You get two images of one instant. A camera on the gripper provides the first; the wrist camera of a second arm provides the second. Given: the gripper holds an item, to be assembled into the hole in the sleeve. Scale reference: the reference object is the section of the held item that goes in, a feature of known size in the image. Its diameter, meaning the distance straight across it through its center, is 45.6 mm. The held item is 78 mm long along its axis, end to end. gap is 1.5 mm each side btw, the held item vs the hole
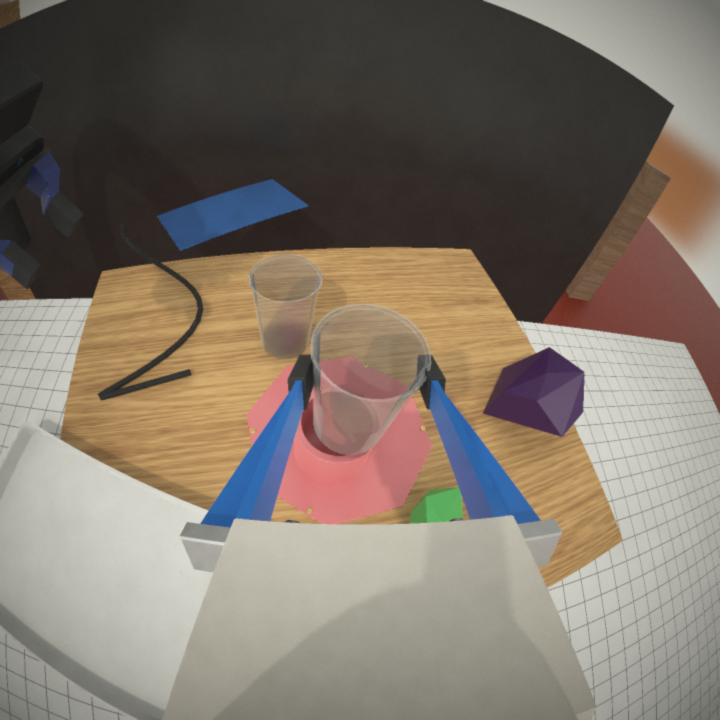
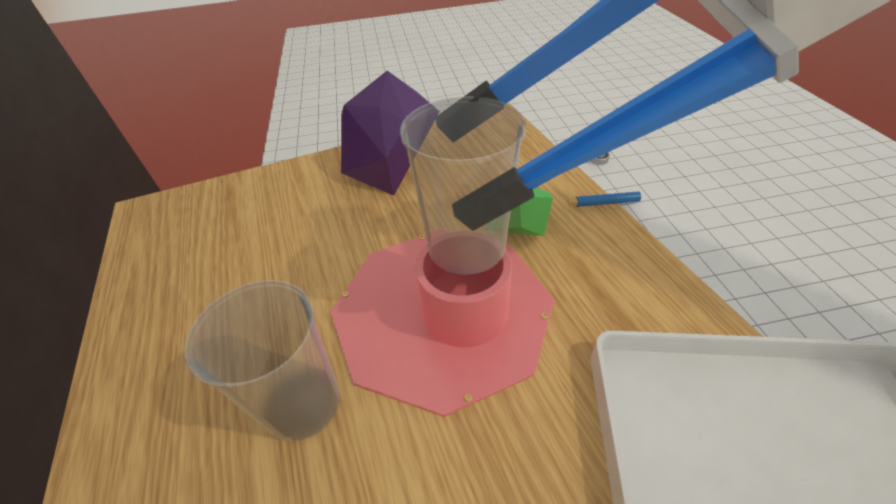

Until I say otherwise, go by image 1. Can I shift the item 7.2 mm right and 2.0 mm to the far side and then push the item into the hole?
No. That move goes the wrong way. Shift the item 7.2 mm left and 2.0 mm to the far side. Then slide it straight in.
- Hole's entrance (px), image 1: (337, 422)
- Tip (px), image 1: (348, 422)
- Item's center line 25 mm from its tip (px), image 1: (354, 403)
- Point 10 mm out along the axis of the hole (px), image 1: (339, 415)
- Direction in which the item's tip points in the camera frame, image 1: [-0.17, 0.59, 0.79]
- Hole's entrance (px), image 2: (462, 263)
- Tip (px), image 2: (466, 245)
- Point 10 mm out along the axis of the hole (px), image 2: (462, 252)
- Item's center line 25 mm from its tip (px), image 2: (465, 213)
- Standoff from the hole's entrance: 8.0 mm
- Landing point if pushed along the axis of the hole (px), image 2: (466, 255)
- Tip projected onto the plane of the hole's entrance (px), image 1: (347, 427)
